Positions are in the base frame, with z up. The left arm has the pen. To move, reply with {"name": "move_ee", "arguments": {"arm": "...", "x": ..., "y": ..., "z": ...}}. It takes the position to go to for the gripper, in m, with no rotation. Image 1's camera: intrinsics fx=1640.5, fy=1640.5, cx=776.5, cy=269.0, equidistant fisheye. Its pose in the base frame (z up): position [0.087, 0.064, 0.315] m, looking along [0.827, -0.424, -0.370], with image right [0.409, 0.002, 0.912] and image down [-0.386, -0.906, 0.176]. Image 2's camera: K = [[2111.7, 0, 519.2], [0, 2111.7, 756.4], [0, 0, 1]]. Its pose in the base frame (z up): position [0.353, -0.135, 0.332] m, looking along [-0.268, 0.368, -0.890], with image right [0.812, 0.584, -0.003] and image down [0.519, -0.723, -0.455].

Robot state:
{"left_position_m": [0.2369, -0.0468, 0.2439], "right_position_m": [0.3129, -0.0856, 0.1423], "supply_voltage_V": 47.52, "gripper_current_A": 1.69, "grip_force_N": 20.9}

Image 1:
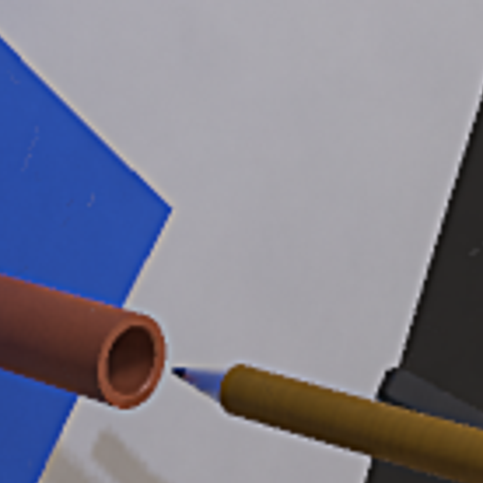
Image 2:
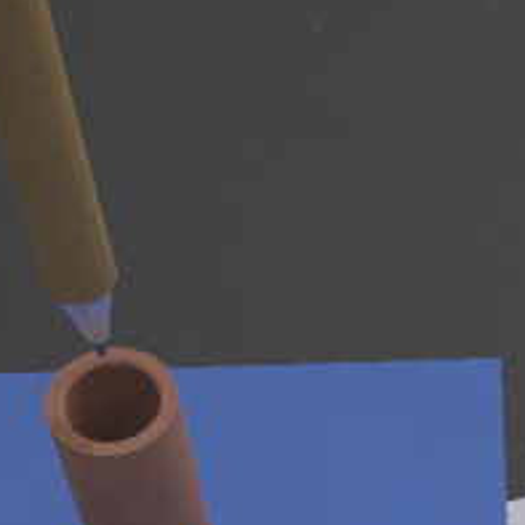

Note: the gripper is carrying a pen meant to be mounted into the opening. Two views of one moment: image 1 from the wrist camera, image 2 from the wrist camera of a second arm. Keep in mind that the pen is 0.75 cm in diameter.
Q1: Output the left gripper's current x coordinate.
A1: 0.2369

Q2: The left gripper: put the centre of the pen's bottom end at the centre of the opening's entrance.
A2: {"name": "move_ee", "arguments": {"arm": "left", "x": 0.2364, "y": -0.0470, "z": 0.2357}}
